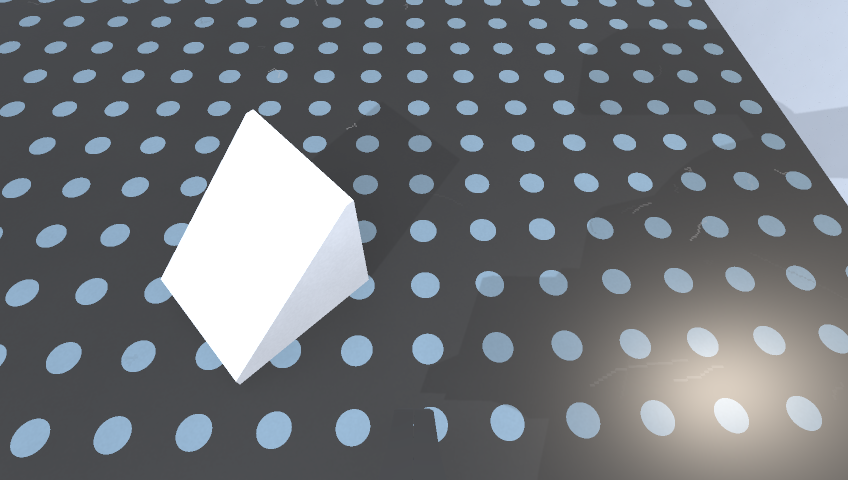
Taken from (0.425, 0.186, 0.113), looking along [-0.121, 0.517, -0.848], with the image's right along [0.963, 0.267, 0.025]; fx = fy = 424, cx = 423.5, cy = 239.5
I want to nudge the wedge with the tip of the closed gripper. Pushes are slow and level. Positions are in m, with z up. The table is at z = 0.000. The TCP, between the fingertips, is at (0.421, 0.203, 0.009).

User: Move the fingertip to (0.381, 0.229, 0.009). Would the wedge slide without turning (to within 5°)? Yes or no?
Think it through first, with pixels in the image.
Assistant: The push goes from (413, 414) to (299, 274).
In the image, it goes mostly up.
The center of mass is at (273, 245). Projected to the push's height, it's at (278, 254).
The push's line passes through the center of mass.
Pushing up, through the center of mass, slides it with almost no turn.
Answer: Yes

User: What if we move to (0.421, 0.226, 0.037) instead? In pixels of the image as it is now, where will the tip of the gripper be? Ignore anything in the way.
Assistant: (446, 270)

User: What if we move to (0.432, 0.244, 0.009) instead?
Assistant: (493, 274)
